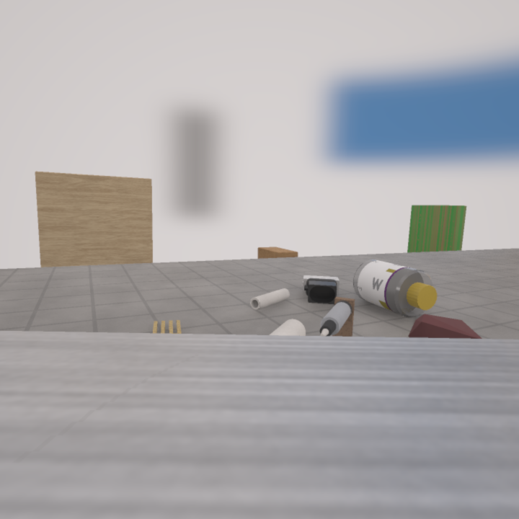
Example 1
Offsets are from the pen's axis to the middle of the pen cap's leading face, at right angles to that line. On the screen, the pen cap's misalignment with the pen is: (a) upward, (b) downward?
(a) upward
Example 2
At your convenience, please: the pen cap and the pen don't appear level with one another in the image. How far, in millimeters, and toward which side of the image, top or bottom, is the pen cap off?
Toward the top, 4.9 mm
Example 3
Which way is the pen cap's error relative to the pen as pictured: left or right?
Left
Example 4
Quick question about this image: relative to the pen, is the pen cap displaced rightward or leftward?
It's displaced leftward.
